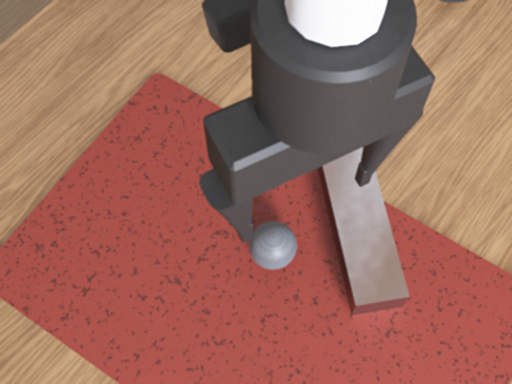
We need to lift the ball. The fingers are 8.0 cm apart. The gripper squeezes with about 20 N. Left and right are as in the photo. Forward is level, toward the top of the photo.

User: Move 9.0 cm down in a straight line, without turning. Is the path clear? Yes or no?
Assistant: Yes
